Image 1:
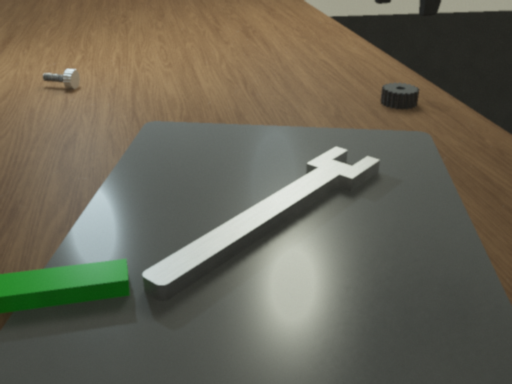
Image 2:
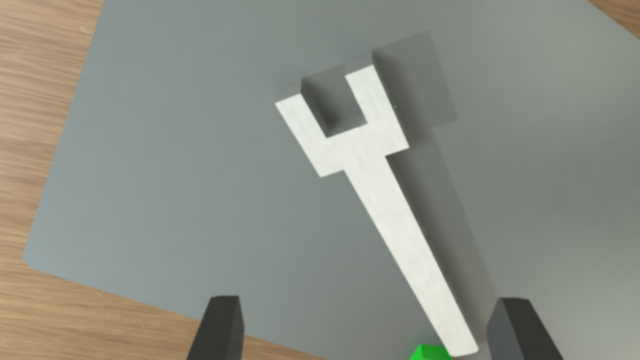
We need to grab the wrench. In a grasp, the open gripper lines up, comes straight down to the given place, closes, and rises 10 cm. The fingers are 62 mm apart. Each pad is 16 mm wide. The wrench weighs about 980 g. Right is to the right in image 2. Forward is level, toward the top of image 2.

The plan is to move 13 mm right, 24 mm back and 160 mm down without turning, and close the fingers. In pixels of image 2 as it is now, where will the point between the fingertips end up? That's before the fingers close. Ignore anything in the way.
(370, 66)

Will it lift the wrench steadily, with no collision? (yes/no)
no

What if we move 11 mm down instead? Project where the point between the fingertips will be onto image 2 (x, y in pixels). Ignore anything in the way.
(365, 275)

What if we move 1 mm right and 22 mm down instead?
(366, 244)

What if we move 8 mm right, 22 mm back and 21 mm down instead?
(383, 292)

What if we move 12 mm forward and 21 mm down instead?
(365, 215)

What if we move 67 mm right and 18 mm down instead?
(608, 256)

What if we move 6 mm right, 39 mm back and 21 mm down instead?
(373, 323)

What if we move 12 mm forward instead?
(370, 282)
